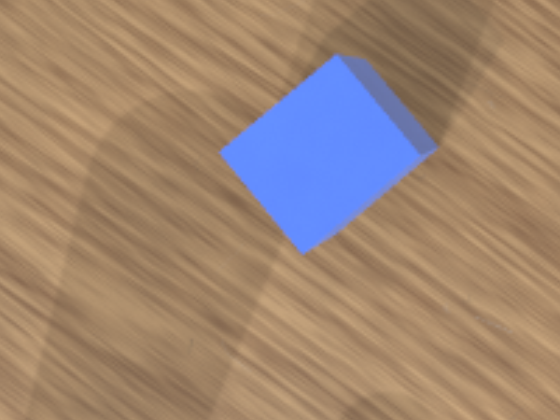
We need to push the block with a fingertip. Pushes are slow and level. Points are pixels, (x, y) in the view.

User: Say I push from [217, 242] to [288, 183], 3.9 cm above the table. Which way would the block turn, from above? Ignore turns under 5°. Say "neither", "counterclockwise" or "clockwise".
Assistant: neither

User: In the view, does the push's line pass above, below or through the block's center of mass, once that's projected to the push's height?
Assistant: Through it

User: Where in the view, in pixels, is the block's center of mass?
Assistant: [336, 149]

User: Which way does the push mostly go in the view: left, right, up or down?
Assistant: right
